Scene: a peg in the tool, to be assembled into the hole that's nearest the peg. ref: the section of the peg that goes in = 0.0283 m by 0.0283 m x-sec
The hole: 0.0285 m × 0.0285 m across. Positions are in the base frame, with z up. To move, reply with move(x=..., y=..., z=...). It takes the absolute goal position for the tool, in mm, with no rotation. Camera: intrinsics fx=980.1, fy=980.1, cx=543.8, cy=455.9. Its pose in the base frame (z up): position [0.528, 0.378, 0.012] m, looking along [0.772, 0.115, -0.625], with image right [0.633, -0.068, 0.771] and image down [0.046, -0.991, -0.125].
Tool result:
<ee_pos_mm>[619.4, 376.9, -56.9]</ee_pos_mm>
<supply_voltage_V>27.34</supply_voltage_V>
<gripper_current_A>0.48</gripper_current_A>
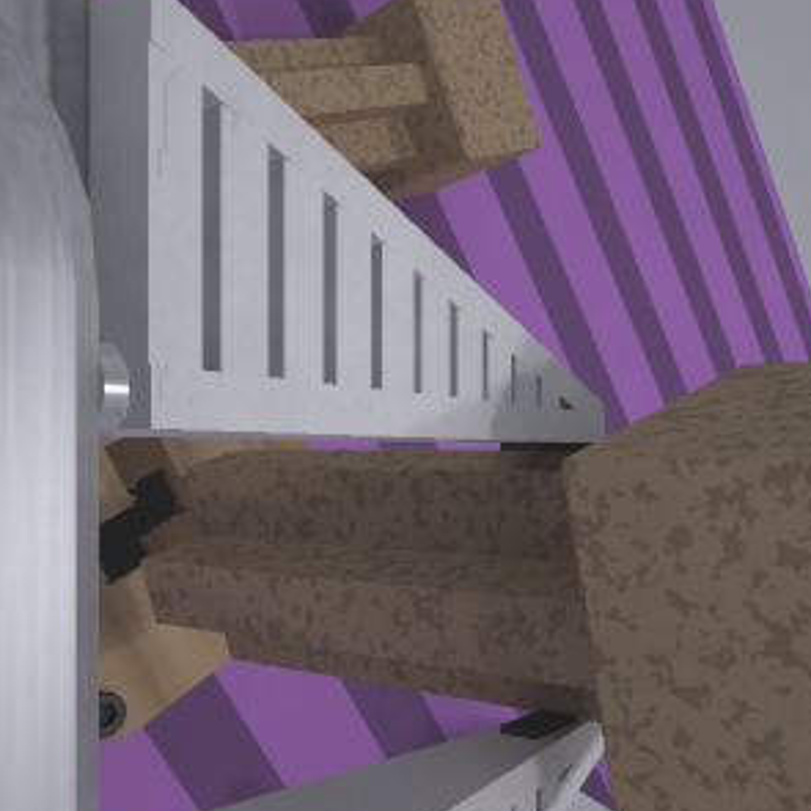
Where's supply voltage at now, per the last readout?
27.34 V
